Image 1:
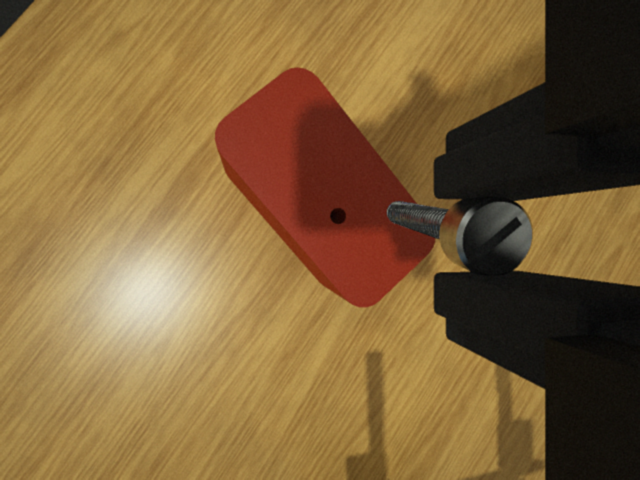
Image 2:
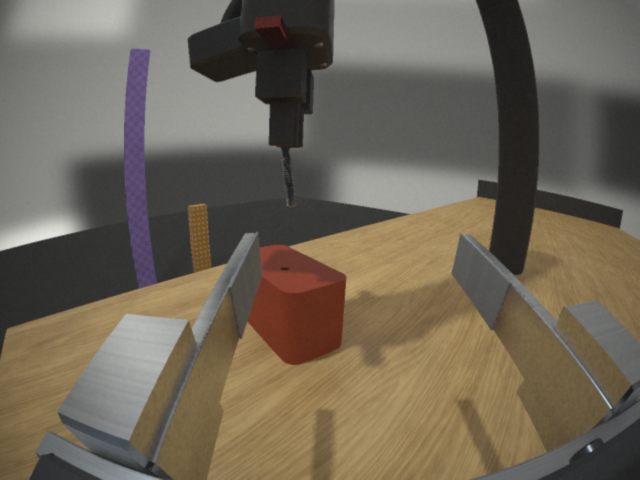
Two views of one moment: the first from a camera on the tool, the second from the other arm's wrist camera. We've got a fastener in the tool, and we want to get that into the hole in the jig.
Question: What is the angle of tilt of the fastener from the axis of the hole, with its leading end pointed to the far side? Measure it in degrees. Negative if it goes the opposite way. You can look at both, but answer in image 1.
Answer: 8

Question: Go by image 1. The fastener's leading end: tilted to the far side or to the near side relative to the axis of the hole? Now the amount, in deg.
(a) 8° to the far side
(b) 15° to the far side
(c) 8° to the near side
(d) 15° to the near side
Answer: a

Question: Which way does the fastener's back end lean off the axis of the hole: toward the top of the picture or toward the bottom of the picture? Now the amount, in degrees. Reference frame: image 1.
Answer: Down, 7°

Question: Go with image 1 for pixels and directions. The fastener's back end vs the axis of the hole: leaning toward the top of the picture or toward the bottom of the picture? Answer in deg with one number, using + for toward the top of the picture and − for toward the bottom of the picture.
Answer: -7

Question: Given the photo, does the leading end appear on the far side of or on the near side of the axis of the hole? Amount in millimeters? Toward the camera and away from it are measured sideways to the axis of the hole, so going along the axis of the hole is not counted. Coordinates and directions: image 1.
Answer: Far side, 4.4 mm

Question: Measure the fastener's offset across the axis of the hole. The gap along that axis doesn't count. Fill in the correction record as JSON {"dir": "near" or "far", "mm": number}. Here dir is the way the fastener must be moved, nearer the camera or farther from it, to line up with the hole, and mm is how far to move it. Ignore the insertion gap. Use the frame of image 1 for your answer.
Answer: {"dir": "near", "mm": 4.4}

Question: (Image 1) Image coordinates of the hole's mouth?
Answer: (338, 216)

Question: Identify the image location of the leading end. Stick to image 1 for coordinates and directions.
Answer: (397, 212)

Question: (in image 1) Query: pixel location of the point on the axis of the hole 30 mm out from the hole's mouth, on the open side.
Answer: (364, 210)

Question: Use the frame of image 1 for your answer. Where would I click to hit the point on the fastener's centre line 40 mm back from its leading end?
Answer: (483, 234)

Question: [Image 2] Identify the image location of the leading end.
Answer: (291, 205)

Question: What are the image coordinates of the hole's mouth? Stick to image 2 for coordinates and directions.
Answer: (284, 268)

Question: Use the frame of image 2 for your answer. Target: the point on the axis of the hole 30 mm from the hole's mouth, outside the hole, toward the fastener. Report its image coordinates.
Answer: (284, 224)

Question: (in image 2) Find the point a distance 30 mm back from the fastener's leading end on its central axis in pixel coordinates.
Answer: (286, 157)

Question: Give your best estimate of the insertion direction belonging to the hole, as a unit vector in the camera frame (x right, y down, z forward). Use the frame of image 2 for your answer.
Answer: [-0.03, 0.95, 0.30]

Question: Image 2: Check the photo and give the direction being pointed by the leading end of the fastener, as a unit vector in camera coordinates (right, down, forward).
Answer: [0.09, 0.90, 0.43]

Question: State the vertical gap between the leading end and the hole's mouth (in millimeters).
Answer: 42.5 mm

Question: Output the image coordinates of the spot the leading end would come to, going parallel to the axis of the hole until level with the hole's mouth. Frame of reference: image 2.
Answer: (291, 270)

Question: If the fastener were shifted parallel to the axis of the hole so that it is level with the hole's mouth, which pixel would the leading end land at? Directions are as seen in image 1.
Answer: (350, 219)

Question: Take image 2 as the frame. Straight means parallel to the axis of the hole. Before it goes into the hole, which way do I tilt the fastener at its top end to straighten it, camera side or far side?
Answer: Far side

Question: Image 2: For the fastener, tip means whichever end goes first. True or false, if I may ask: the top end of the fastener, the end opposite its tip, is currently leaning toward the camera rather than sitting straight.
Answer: True

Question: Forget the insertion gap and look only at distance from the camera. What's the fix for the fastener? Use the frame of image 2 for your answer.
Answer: Move it away from the camera.

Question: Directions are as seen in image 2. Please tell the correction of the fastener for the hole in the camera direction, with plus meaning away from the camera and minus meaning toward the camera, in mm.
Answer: +2.2 mm
